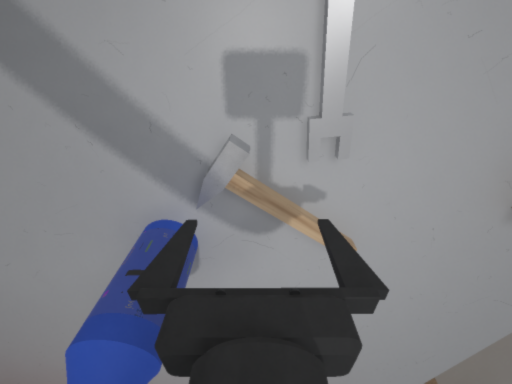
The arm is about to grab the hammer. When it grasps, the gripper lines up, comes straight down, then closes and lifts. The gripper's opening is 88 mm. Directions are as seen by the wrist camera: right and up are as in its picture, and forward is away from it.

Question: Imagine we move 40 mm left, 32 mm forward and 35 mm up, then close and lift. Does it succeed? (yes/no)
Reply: no

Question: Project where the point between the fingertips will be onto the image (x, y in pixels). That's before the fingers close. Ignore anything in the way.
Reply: (211, 176)

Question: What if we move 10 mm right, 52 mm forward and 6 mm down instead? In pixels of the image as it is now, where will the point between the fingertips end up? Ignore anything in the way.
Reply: (267, 219)

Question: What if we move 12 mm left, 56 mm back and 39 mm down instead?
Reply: (233, 315)

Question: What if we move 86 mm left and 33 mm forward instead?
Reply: (159, 216)

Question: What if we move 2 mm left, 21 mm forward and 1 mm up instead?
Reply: (254, 217)
